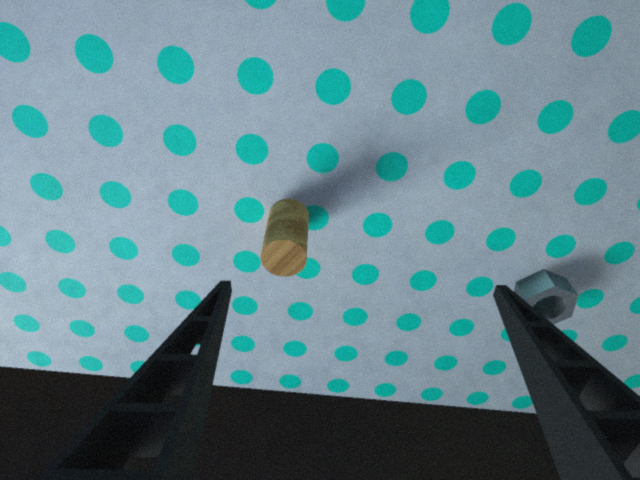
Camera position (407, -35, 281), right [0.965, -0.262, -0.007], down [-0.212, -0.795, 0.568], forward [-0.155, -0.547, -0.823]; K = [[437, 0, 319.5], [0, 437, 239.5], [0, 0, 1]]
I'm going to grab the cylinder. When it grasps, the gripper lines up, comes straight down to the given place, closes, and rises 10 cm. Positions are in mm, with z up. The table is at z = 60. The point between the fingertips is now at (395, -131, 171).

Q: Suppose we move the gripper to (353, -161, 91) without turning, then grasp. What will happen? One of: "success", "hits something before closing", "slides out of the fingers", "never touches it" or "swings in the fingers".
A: success

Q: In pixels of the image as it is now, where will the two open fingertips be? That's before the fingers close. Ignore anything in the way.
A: (204, 245) and (367, 247)

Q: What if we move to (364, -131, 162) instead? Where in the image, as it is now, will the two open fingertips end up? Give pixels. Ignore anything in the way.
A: (154, 286) and (397, 290)

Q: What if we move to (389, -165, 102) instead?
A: (268, 249) and (441, 252)

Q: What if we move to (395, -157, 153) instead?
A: (263, 304) and (483, 308)

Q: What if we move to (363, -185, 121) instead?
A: (228, 312) and (401, 315)

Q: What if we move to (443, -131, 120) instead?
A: (363, 181) and (575, 185)

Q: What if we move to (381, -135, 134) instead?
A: (218, 241) and (430, 244)

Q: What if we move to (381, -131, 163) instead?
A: (198, 278) and (446, 282)

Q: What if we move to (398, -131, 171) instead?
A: (239, 283) and (503, 288)
